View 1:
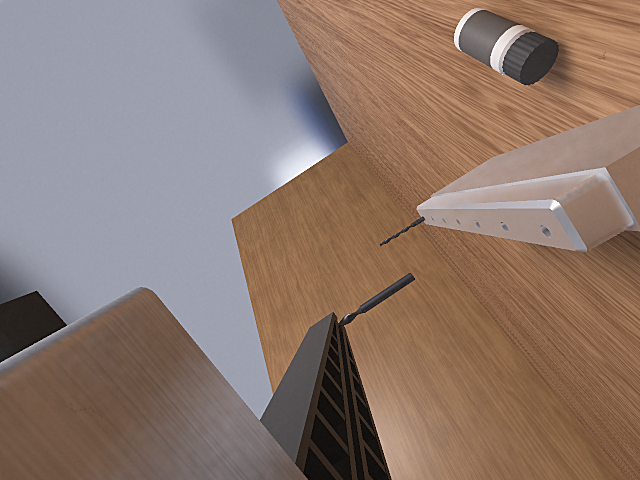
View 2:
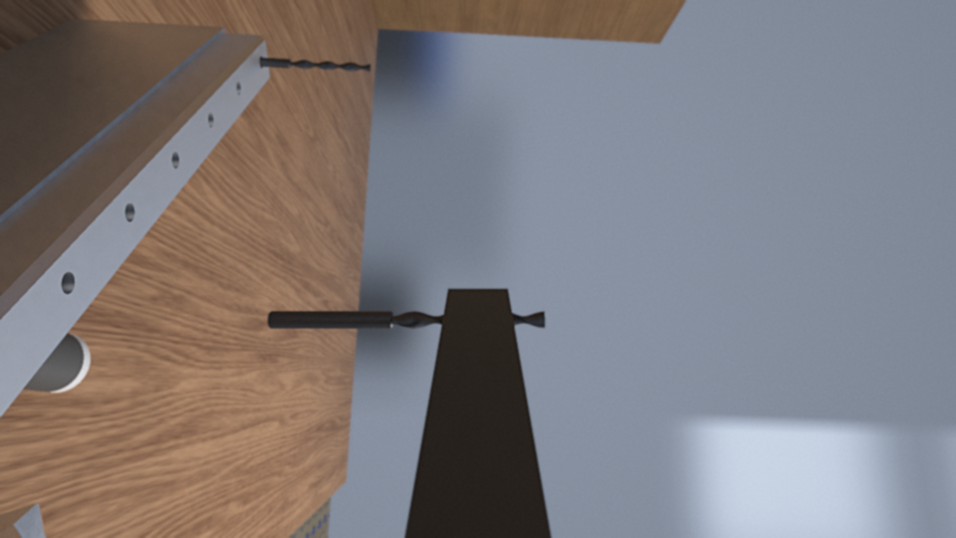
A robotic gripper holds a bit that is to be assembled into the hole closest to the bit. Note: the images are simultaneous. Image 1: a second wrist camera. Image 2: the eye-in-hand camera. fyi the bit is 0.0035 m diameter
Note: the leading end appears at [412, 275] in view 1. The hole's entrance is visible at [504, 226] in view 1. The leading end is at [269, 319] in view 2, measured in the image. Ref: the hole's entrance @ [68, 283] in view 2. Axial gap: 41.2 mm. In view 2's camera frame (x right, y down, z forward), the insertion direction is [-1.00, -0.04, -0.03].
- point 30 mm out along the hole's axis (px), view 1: [438, 265]
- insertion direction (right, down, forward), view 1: [0.84, -0.53, -0.11]
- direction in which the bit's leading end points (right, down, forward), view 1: [0.81, -0.57, -0.11]
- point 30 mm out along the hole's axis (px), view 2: [218, 289]
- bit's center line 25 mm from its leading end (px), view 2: [394, 319]
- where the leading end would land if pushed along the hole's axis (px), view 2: [60, 310]
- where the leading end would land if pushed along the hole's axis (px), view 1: [506, 220]
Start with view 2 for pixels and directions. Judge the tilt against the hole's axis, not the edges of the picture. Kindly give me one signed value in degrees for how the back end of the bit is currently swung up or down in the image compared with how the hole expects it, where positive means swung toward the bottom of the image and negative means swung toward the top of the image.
-2°
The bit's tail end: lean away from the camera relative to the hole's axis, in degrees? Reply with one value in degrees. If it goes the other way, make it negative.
-2
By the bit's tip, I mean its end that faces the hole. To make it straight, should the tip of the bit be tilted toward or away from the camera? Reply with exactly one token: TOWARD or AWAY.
TOWARD
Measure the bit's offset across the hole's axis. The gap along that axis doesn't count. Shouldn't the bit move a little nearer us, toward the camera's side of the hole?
No
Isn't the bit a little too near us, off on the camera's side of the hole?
Yes
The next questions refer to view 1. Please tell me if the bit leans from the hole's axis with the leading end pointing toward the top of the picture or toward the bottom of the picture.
up
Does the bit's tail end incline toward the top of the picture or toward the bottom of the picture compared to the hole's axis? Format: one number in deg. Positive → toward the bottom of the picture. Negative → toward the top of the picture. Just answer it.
+3
